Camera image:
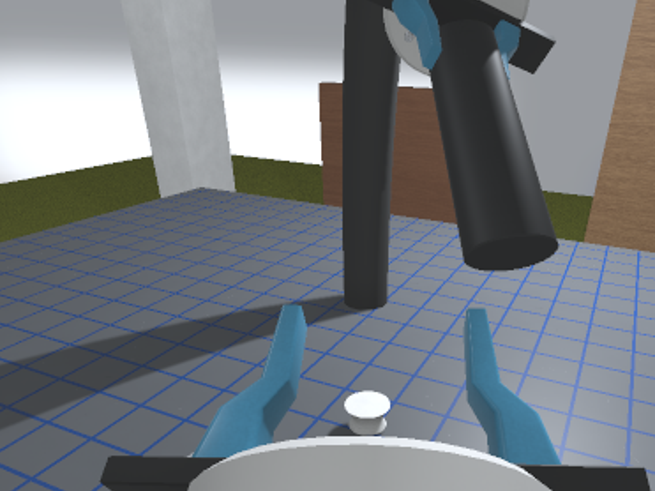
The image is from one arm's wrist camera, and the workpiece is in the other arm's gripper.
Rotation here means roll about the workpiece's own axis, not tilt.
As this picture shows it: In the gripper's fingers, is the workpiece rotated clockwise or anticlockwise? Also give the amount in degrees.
Anticlockwise, 29°
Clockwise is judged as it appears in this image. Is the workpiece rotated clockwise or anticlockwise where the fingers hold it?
Anticlockwise
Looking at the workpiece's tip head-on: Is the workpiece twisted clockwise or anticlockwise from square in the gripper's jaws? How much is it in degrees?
Anticlockwise, 29°
